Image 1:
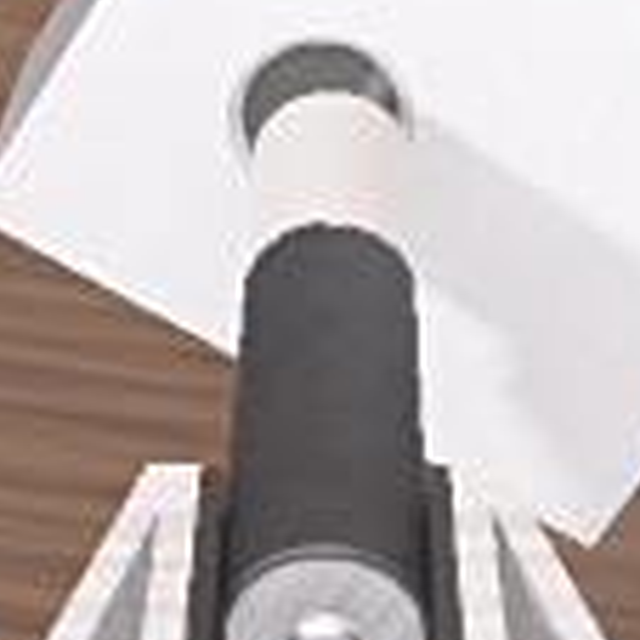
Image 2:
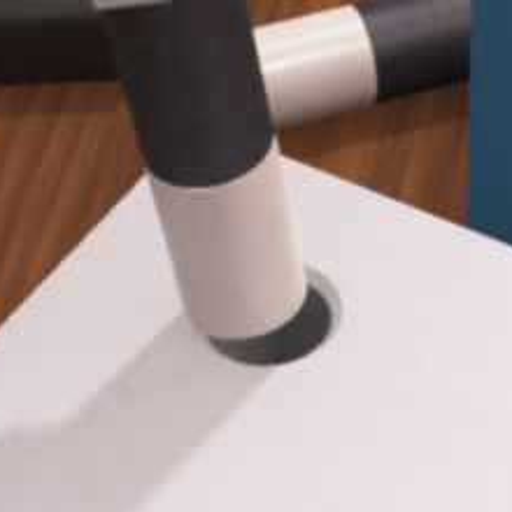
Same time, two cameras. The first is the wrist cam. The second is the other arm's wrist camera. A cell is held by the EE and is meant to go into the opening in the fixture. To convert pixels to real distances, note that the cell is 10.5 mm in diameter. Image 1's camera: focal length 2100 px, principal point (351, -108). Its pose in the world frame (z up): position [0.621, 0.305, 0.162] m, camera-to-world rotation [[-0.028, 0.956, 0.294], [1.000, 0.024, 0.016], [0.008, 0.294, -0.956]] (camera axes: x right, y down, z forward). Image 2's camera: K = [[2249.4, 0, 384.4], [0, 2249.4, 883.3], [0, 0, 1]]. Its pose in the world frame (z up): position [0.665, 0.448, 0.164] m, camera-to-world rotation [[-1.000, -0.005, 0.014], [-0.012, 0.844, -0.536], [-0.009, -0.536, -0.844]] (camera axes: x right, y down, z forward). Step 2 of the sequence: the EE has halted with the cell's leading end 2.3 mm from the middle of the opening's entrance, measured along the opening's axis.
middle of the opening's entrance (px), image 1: (320, 121)
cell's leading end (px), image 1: (331, 157)
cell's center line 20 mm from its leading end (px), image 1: (329, 336)
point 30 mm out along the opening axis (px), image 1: (317, 341)
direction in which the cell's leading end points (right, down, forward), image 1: [0.00, -0.41, 0.91]
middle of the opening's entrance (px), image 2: (267, 311)
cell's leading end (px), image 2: (245, 297)
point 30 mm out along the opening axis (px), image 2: (245, 3)
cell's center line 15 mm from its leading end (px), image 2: (210, 152)
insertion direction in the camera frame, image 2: [0.01, 0.54, 0.84]
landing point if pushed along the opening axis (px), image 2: (247, 317)
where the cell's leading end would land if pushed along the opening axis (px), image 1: (331, 144)

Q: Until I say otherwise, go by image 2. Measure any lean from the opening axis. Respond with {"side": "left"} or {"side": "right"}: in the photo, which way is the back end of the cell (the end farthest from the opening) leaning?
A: {"side": "left"}

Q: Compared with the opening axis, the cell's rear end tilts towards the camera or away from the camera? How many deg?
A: away, 0.9°

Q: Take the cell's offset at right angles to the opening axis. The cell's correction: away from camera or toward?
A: Away from the camera.

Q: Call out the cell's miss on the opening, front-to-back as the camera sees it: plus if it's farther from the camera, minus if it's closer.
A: -0.6 mm

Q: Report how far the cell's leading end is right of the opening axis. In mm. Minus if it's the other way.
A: -1.7

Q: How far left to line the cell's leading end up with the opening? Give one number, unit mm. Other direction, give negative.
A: -1.7
